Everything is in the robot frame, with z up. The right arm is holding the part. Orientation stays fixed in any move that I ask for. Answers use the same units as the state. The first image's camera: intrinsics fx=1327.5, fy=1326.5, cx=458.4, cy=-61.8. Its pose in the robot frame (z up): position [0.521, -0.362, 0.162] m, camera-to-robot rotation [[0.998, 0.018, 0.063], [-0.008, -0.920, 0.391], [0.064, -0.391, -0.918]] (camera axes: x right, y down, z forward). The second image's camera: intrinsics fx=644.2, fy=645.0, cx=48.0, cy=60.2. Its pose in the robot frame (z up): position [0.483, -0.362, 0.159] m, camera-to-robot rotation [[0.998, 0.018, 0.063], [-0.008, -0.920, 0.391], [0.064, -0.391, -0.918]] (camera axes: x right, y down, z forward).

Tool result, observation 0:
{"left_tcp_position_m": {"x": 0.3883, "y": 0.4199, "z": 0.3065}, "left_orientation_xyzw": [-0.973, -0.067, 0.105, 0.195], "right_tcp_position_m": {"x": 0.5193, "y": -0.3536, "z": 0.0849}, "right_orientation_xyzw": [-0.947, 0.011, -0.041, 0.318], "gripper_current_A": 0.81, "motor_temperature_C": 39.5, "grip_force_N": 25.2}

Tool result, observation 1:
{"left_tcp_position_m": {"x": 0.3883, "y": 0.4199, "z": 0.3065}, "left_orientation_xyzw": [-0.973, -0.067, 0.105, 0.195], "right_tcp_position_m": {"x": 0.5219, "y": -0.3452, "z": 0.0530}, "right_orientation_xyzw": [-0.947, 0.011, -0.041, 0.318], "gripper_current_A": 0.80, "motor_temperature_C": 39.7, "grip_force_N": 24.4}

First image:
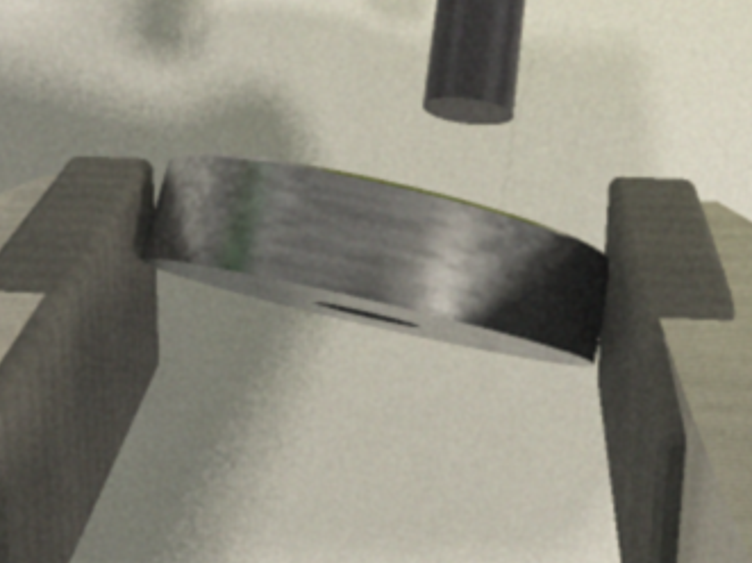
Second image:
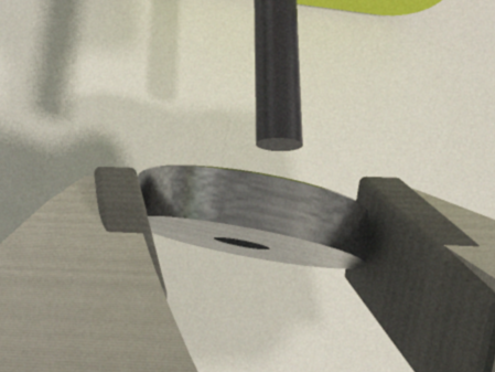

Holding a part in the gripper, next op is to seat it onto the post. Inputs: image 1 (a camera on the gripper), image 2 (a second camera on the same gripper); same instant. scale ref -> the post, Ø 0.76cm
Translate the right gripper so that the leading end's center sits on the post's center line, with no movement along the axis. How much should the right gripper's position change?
{"x": 0.0052, "y": -0.0006, "z": 0.0010}
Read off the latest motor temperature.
39.7 C
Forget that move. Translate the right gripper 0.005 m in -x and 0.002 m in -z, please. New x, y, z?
{"x": 0.5169, "y": -0.3452, "z": 0.0510}
